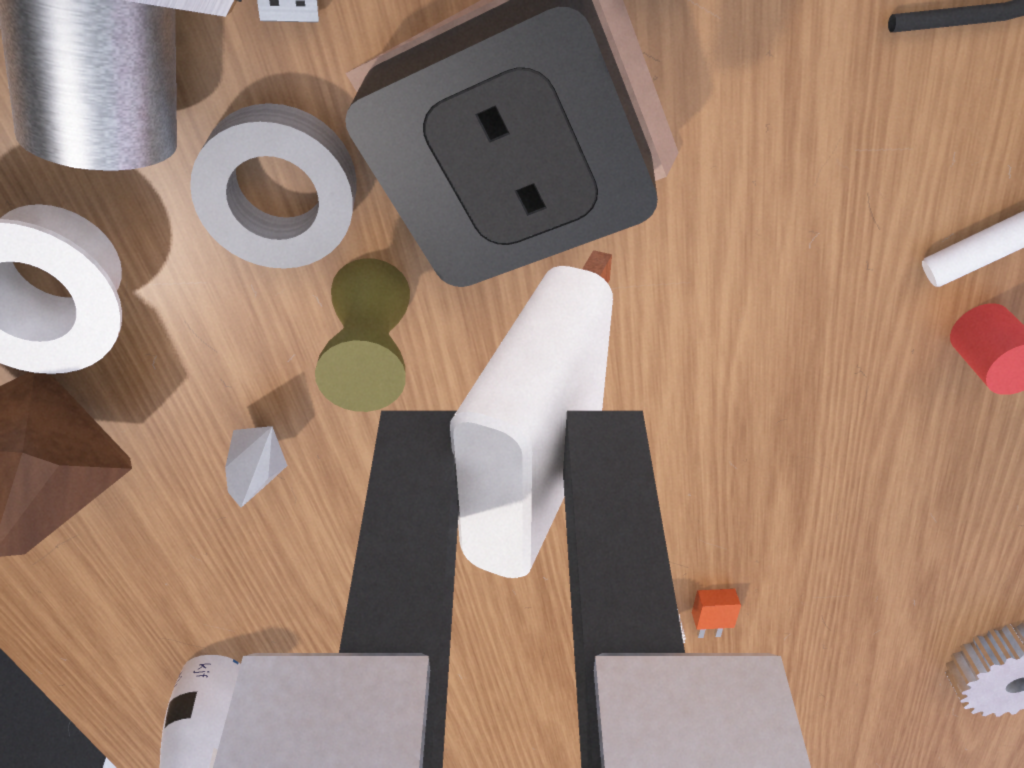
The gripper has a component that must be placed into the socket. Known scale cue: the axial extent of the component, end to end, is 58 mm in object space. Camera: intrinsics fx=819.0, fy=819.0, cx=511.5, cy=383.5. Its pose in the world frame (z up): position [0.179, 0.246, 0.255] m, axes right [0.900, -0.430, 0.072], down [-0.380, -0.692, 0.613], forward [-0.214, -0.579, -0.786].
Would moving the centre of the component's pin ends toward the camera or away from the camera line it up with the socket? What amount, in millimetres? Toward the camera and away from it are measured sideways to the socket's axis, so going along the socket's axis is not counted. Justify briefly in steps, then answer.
Tip at [598, 306], socket at [512, 163]
Gap along the axis ≈ 44.5 mm
Pushed straight in, it lands at [596, 202]
Its miss has a component of 35.5 px away from the camera
Scale that way ≈ 3.62 px/mm
Offset = 35.5 / 3.62 = 9.8 mm
Answer: toward, 9.8 mm
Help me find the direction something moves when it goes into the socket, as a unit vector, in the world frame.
[0.15, 0.00, -0.99]
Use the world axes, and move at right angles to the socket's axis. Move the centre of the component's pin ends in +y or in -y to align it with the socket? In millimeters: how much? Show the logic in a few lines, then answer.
Move right ≈ -21.8 mm, along [0.88, -0.45, 0.14]
Move away from the camera ≈ -9.8 mm, along [-0.44, -0.90, -0.07]
y: -21.8 × -0.45 + -9.8 × -0.9 = 18.6 mm
Answer: +y, 18.6 mm
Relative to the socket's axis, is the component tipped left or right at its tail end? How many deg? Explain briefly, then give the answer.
Tip at [598, 306]
50 mm back along its center line: [509, 471]
If it were straight, that would be at [602, 481]
The difference has a component of 93.2 px left
At about 5.84 px/mm, that's 93.2 / 5.84 = 16.0 mm
Its tail end leans asin(16.0 / 50) = 19° that way, so its tip points right
Answer: left, 19 degrees
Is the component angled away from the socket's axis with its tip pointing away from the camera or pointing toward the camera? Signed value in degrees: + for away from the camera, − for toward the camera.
-2
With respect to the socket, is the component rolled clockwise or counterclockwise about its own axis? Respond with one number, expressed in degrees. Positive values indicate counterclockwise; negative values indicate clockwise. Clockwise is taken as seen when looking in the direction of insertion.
-26
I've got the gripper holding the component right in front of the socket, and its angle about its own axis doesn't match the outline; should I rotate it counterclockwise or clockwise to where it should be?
Rotate it 26° counterclockwise.
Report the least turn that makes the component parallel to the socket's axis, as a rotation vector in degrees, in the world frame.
[6, 18, 1]
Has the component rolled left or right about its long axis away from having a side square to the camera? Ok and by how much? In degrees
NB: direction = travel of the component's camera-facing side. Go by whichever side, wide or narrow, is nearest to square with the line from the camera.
left, 19 degrees
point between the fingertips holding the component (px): [511, 438]
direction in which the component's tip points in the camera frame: [0.38, -0.64, 0.67]
